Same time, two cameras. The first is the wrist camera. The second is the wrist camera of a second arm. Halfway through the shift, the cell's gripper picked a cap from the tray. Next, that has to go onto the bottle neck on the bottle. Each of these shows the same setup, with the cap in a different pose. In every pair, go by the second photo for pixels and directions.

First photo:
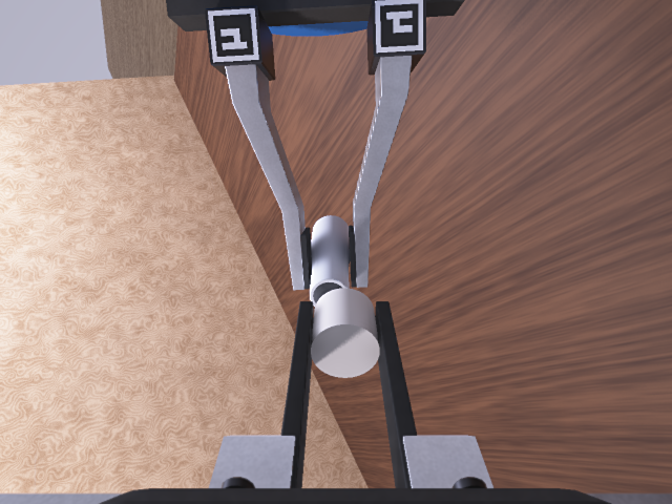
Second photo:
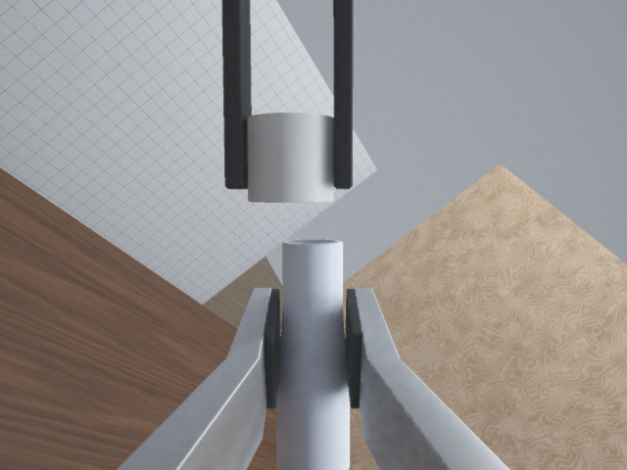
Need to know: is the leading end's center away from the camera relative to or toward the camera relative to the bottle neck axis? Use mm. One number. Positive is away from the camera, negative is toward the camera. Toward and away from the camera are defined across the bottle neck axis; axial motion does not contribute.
1
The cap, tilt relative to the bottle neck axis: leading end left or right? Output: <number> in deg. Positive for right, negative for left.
0
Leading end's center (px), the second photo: (290, 201)
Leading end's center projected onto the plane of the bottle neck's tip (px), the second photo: (291, 241)

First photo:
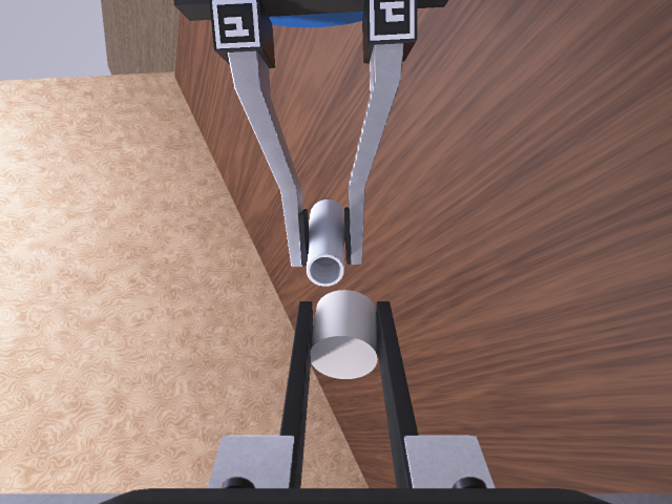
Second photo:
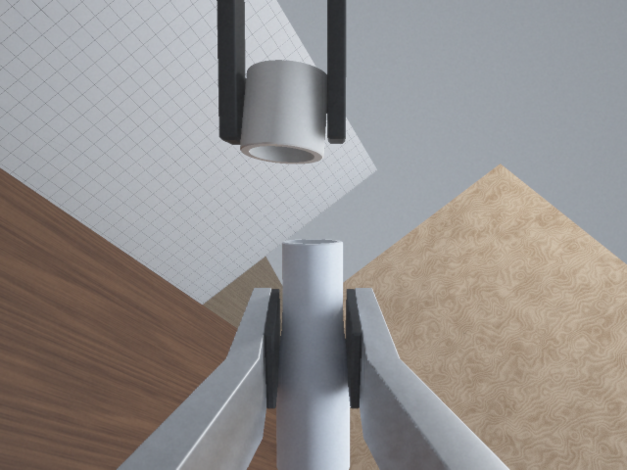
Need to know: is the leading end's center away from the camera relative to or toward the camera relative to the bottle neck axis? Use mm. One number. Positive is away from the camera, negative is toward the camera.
4
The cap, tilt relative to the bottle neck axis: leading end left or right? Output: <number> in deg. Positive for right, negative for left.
-5
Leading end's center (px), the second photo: (281, 154)
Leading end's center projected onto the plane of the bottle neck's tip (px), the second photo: (282, 240)
